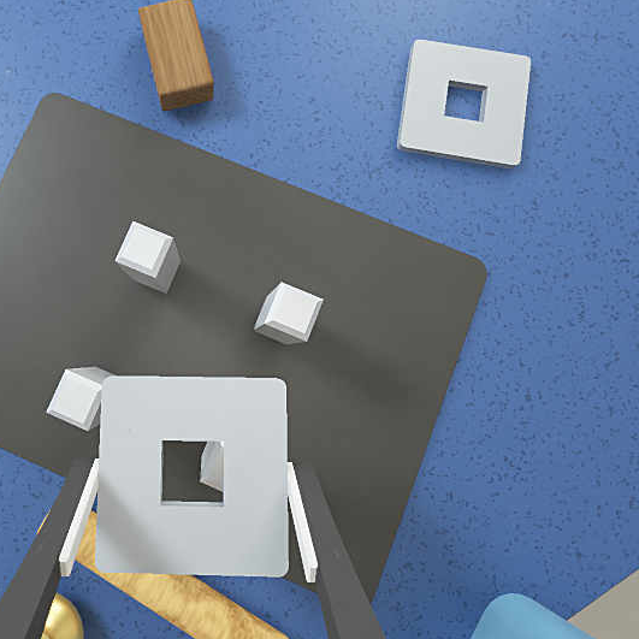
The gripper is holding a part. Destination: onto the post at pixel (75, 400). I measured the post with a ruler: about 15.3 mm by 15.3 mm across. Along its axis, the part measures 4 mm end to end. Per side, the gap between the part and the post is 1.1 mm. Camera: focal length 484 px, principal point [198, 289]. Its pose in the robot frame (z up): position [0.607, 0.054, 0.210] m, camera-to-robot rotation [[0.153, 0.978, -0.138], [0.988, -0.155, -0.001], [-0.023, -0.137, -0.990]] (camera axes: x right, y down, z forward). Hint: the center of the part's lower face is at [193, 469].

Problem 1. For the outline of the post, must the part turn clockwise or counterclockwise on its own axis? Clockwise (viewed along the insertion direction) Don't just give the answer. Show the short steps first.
Across its leading end, its midline runs from [102, 467] to [285, 471]
Matched to the post, that would run from [110, 432] to [278, 508]
So it's rolled about 22° counterclockwise
Answer: clockwise

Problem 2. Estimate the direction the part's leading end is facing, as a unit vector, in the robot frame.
[0.00, 0.01, -1.00]

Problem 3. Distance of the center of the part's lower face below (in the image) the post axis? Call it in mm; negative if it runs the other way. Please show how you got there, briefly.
Leading end at [193, 469], post at [75, 400]
Gap along the axis ≈ 16.9 mm
Pushed straight on, it lands at [194, 457]
Its miss has a component of 56.6 px down in the image
Scale that way ≈ 3.18 px/mm
Offset = 56.6 / 3.18 = 17.8 mm
Answer: 17.8

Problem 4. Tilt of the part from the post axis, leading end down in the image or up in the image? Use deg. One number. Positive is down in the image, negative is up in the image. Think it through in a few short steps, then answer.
Leading end at [193, 469]
10 mm back along its center line: [191, 478]
If it were straight, that would be at [191, 478]
The difference has a component of 0.1 px up in the image
At about 3.93 px/mm, that's 0.1 / 3.93 = 0.0 mm
Its back end leans asin(0.0 / 10) = 0° that way
Answer: 0

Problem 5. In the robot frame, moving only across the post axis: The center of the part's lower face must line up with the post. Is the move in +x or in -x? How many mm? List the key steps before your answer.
Move right ≈ -39.2 mm, along [0.15, 0.99, 0.00]
Move down in the image ≈ -17.8 mm, along [0.99, -0.15, 0.00]
x: -39.2 × 0.15 + -17.8 × 0.99 = -23.5 mm
Answer: 23.5 mm -x

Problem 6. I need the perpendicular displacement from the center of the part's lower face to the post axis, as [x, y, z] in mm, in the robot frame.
[-23.6, -36.0, 0.0]

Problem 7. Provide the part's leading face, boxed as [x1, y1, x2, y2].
[98, 375, 286, 570]

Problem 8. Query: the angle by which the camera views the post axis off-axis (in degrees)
16

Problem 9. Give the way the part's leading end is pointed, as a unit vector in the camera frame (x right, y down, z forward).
[0.03, 0.14, 0.99]

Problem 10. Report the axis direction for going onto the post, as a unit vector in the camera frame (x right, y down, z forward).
[0.02, 0.14, 0.99]

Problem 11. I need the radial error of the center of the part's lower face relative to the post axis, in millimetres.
43.1
